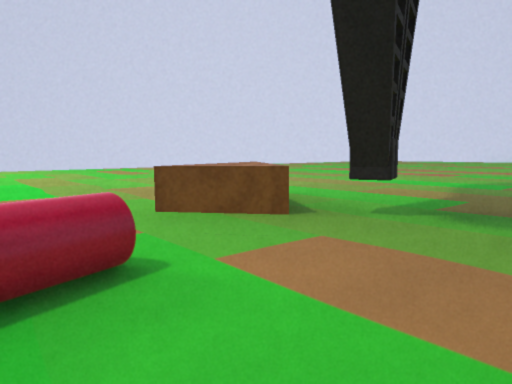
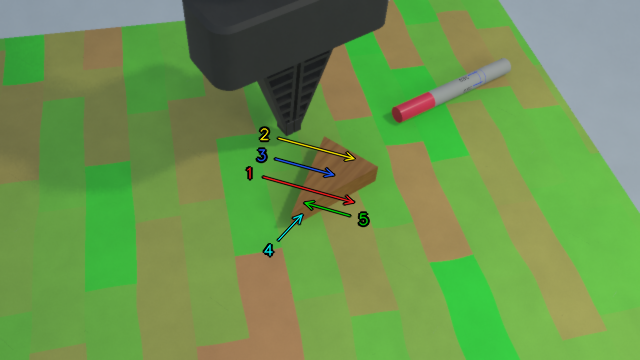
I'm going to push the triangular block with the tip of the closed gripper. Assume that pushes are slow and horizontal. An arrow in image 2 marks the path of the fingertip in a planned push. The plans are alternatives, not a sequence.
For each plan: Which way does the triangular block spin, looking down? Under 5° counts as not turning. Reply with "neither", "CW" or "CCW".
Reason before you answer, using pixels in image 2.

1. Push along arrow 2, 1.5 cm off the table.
Center of mass: (331, 178)
Path: (278, 138) to (353, 158)
Looking along the push, its line passes 2.3 cm left of the center of mass.
Pushing on the left turns it clockwise.
Answer: CW

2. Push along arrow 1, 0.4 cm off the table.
Center of mass: (331, 178)
Path: (263, 177) to (353, 202)
Looking along the push, its line passes 1.4 cm right of the center of mass.
Pushing on the right turns it counterclockwise.
Answer: CCW
